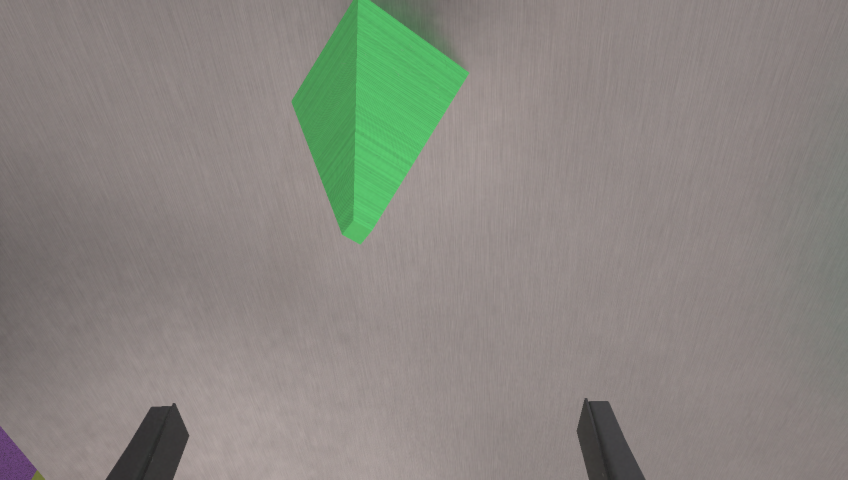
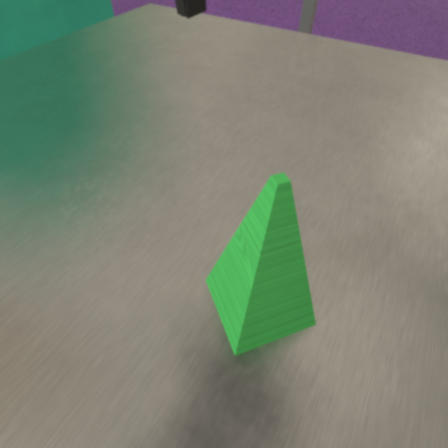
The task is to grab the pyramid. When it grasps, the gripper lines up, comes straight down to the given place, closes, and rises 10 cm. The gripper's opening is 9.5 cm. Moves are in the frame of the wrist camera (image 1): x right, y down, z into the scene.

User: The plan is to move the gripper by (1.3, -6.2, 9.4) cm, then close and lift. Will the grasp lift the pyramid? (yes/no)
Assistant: no
